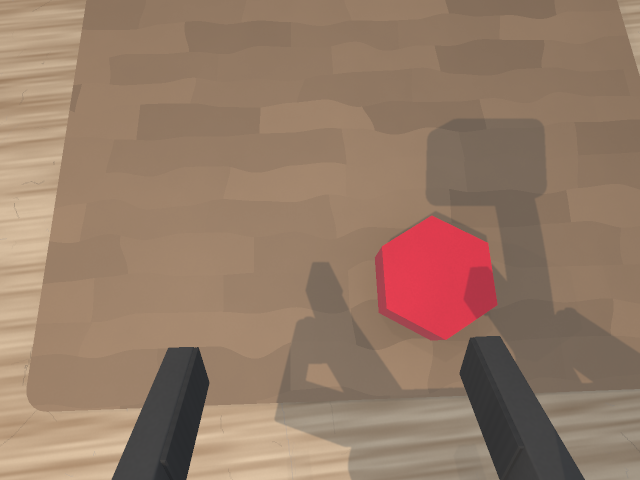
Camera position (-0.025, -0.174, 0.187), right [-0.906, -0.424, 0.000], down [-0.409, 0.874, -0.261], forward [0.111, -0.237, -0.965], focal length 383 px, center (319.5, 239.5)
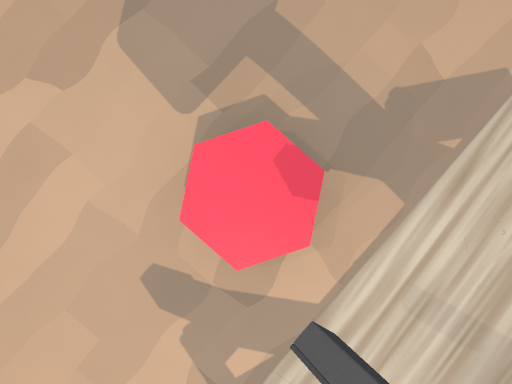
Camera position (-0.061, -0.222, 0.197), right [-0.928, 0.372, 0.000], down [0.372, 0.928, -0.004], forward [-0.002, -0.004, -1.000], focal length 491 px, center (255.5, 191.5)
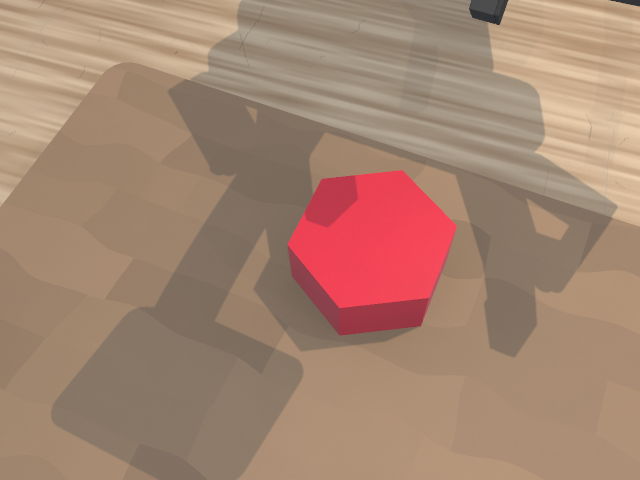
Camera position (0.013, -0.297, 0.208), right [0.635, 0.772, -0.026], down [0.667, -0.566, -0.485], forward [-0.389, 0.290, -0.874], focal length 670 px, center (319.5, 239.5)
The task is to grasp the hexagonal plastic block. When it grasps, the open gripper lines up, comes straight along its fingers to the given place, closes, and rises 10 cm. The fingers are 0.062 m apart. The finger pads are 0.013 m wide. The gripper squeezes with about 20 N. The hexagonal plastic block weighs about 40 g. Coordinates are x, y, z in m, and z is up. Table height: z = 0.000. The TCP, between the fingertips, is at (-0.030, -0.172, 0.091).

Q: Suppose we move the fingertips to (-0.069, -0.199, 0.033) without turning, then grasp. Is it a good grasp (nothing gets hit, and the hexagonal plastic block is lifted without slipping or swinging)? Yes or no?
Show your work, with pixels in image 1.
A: Open fingertips: (369, 334) and (527, 329)
Their height above the table: 0.033 m
Way in: clear.
Between the pads: nothing. They close 0.007 m short of it.
Answer: No

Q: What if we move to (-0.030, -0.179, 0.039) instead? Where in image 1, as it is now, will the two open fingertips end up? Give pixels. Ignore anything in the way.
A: (255, 338) and (420, 332)

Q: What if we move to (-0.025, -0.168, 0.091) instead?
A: (175, 372) and (436, 362)
